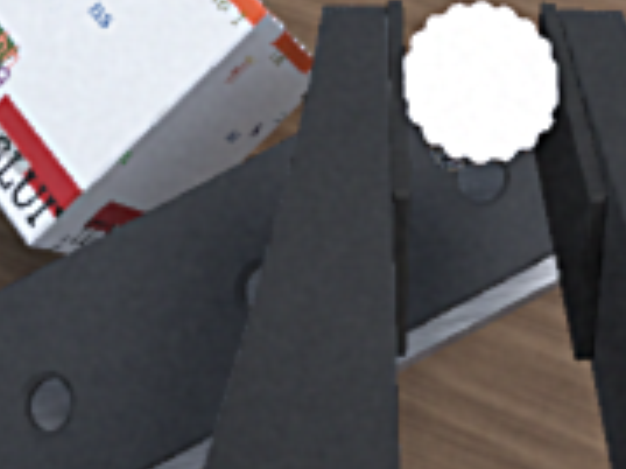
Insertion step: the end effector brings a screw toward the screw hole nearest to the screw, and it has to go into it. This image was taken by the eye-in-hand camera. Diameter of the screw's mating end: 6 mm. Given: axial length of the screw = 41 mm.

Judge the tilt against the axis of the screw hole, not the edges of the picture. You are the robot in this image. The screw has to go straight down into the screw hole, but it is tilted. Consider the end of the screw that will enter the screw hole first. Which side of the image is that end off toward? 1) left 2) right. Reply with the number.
1
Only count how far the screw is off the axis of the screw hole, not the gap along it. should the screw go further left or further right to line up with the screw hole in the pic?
further right
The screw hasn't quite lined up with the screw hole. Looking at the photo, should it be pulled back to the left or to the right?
It should be pulled back to the right.
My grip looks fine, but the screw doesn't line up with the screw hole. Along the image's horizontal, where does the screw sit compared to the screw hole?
To the left of it.
